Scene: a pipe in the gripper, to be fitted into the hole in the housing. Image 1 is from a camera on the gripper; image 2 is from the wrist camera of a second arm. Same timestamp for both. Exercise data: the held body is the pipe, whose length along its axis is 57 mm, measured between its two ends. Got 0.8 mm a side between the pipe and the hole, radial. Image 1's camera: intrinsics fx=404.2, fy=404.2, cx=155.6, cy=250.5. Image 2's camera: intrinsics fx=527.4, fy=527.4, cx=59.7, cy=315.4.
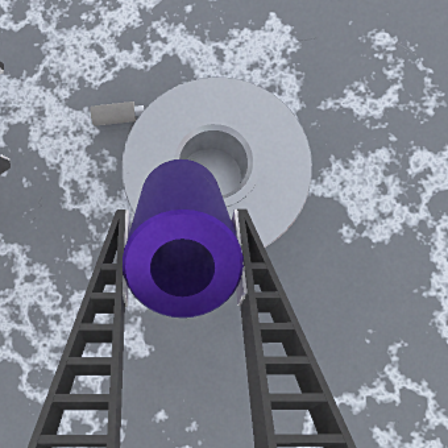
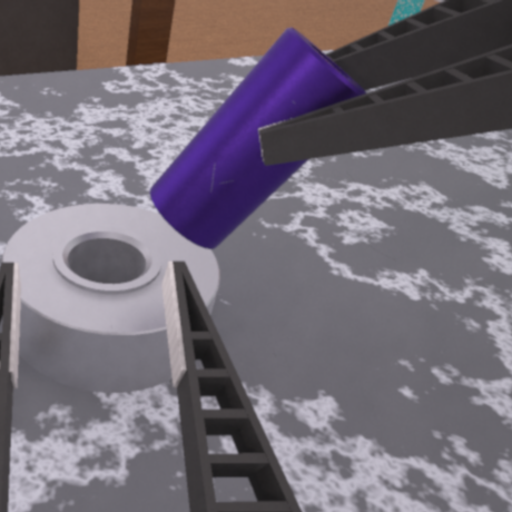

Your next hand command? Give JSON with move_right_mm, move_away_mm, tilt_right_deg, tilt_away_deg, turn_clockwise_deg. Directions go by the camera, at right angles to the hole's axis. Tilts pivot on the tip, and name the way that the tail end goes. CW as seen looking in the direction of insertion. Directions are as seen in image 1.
{"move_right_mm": 11.5, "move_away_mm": 25.5, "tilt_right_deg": -4, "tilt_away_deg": 31, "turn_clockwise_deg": 0}
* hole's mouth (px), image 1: [213, 161]
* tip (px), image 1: [180, 198]
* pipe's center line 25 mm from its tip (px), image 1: [181, 222]
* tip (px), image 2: [184, 215]
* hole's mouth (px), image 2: [107, 256]
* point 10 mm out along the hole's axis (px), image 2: [109, 234]
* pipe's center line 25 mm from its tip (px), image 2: [241, 156]
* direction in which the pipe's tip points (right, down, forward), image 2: [-0.53, 0.59, 0.60]
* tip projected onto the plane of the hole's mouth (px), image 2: [170, 284]
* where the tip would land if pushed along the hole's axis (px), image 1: [181, 215]

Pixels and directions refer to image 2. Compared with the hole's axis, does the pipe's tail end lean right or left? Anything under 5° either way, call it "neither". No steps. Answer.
right

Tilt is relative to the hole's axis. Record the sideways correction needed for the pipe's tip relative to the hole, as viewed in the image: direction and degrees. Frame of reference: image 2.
Right, 31°
